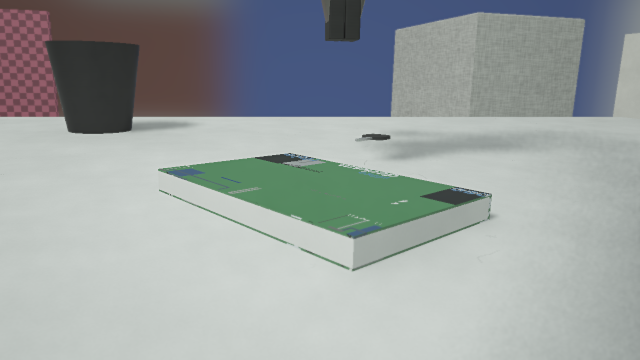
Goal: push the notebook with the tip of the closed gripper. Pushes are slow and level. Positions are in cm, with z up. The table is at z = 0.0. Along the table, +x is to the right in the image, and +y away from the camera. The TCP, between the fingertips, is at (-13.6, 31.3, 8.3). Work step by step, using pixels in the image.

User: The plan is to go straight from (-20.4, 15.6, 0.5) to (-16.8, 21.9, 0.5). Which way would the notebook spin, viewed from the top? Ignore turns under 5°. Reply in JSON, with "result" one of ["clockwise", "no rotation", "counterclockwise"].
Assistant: Center of mass: (310, 192)
Path: (155, 240) to (276, 197)
Looking along the push, its line passes 1.1 cm left of the center of mass.
Pushing on the left turns it clockwise.
Answer: {"result": "clockwise"}
